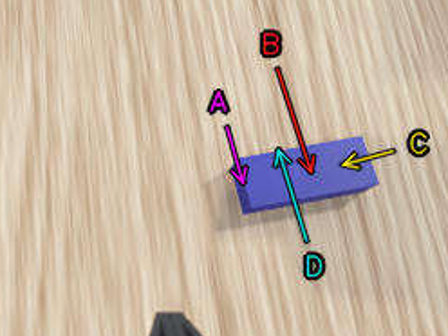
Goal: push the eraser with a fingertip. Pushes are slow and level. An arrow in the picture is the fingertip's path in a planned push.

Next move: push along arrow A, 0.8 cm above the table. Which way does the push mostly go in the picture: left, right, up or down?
down

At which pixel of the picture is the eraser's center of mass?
(302, 175)

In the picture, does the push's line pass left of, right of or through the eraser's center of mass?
Left of it

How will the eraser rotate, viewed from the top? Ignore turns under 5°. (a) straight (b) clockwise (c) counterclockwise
c
